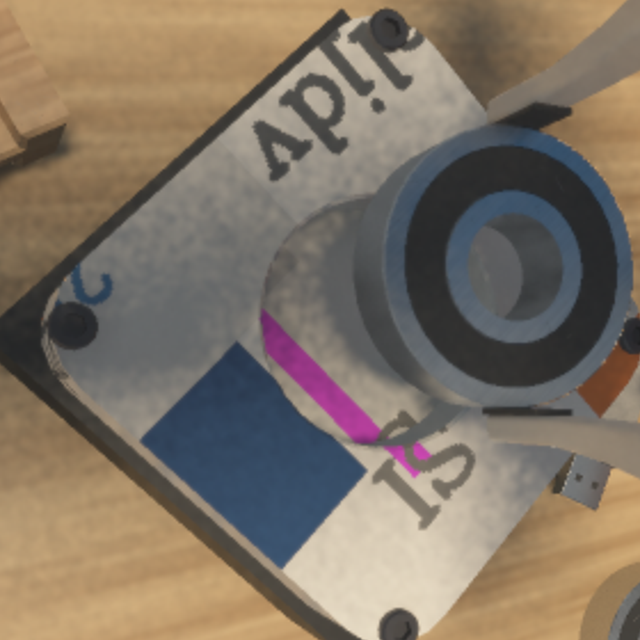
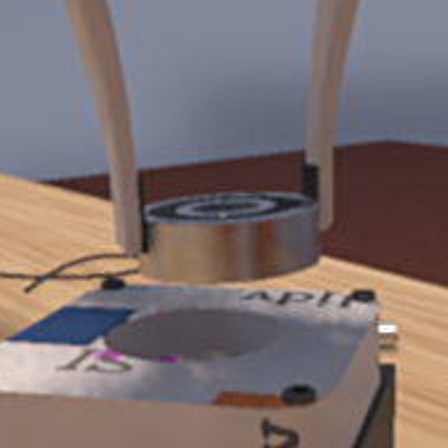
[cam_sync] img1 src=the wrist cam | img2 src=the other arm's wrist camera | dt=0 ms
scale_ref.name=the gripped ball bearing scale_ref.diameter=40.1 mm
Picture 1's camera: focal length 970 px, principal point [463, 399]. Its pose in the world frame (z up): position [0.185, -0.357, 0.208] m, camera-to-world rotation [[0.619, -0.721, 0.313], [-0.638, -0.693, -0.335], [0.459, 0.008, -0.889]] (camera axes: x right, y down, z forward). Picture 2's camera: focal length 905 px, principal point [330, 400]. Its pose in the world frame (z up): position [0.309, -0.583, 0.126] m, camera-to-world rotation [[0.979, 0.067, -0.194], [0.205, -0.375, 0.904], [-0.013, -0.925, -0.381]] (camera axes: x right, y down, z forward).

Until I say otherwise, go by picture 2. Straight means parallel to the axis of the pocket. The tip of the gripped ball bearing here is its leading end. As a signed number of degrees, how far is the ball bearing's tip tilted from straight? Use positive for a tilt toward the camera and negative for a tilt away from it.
+2°

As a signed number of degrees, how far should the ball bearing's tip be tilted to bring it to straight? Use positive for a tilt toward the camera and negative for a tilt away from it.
-2°

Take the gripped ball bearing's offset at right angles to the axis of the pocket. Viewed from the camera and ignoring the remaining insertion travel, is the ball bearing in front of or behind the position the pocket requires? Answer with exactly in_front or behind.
in_front

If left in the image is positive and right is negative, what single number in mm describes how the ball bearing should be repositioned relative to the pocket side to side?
+9.2 mm

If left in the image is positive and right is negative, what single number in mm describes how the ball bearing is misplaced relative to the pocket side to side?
-9.2 mm

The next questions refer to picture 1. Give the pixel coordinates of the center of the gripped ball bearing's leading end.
[478, 275]

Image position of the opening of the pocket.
[386, 322]

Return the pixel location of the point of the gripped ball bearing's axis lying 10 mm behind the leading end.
[508, 268]

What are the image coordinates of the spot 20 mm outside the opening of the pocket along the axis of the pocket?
[439, 314]

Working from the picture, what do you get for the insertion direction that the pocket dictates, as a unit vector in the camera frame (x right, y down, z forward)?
[-0.46, -0.01, 0.89]

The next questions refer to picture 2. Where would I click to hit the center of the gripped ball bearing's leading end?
[230, 263]

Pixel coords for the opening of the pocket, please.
[194, 331]

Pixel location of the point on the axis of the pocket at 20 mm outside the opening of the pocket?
[187, 246]

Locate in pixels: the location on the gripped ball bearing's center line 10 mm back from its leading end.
[226, 217]

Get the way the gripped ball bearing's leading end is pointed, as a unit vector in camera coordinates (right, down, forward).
[0.05, 0.93, 0.36]

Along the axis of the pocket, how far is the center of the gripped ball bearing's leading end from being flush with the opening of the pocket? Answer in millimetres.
16.9 mm

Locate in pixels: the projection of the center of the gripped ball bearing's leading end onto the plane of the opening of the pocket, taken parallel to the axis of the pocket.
[234, 335]

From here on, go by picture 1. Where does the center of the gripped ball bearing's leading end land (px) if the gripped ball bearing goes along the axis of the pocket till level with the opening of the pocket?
[430, 285]
